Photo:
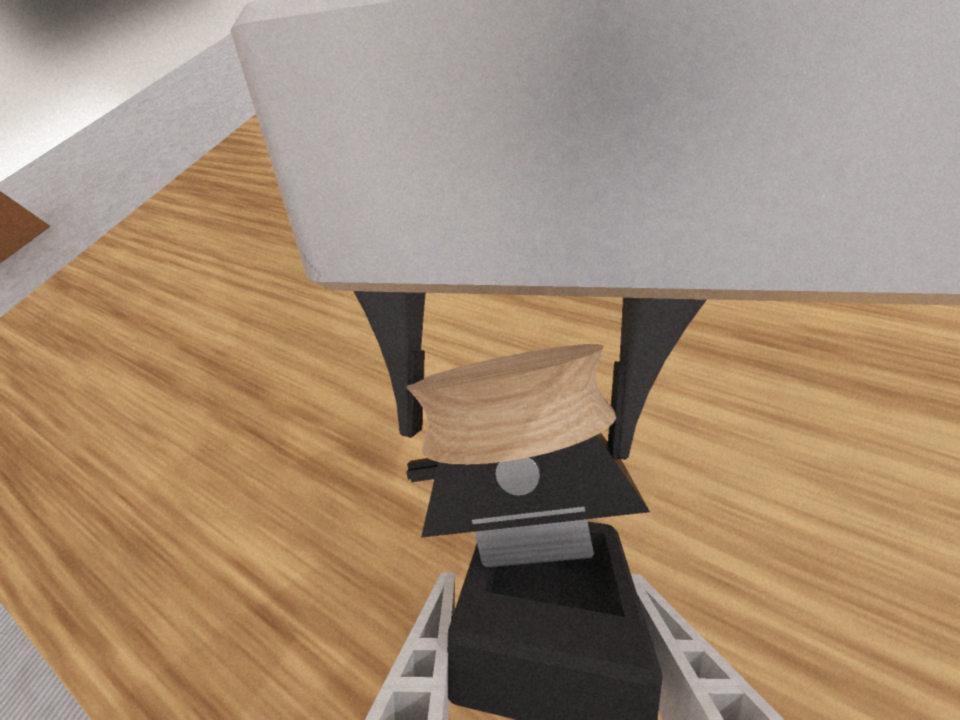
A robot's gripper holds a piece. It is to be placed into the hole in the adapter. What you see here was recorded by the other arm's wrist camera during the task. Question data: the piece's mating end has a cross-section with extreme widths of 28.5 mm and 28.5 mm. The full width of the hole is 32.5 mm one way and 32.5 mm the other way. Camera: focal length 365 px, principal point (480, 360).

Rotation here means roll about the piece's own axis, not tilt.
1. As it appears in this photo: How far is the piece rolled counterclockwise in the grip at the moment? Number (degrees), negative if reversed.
1
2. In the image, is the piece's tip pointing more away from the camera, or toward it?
away
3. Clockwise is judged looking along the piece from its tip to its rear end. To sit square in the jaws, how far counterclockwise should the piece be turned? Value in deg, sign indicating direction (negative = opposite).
1
